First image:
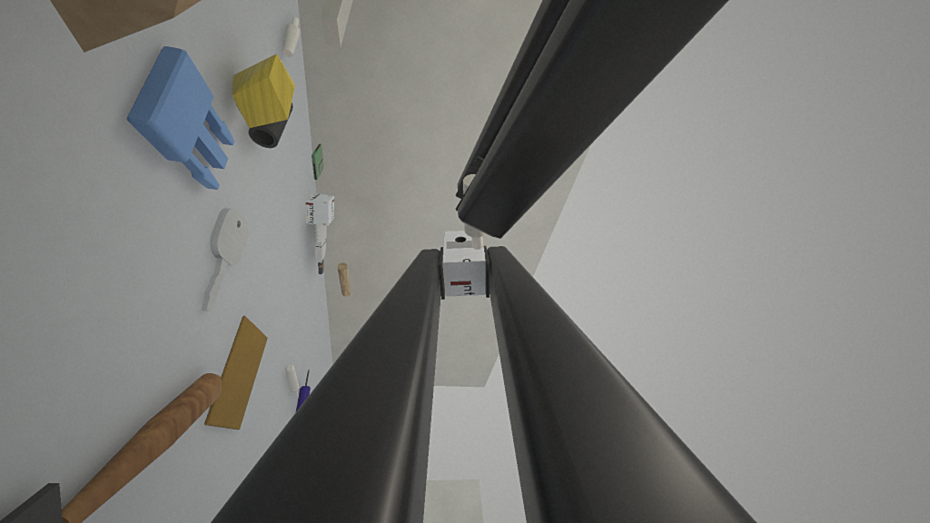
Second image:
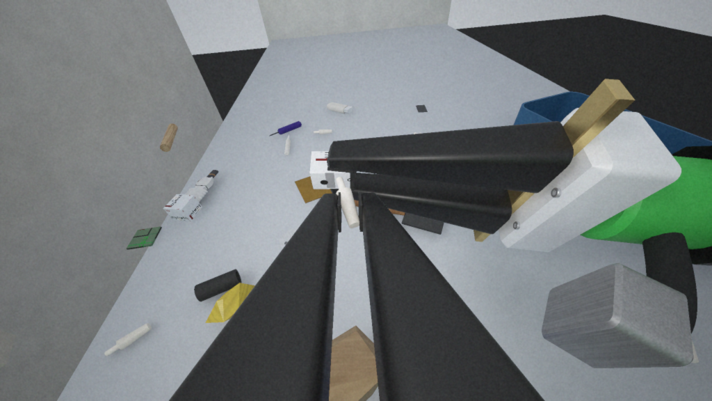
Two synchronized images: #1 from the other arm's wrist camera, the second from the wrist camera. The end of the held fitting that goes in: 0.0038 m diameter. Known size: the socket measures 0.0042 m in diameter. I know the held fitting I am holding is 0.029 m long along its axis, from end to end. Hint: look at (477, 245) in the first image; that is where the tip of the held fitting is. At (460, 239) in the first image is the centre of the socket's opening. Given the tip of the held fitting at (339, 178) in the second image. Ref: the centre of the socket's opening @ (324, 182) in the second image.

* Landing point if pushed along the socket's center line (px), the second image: (339, 175)
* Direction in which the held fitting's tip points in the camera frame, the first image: [0.07, 0.63, 0.77]
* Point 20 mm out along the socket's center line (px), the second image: (322, 212)
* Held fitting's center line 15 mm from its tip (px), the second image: (346, 201)

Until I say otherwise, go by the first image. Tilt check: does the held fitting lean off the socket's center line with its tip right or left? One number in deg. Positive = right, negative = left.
2.6
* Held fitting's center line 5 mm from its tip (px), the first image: (476, 236)

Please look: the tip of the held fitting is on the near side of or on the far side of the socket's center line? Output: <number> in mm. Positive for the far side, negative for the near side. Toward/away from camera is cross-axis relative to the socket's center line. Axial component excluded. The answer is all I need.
-8.8
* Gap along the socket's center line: 2.4 mm

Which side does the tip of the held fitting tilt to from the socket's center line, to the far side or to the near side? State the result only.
Far side

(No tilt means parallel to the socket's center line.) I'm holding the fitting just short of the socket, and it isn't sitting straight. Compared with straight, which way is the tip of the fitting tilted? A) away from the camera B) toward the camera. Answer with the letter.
A
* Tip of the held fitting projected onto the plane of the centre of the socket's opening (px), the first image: (477, 251)

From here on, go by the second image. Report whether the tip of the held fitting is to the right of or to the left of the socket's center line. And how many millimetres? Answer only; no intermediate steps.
8.3 mm right
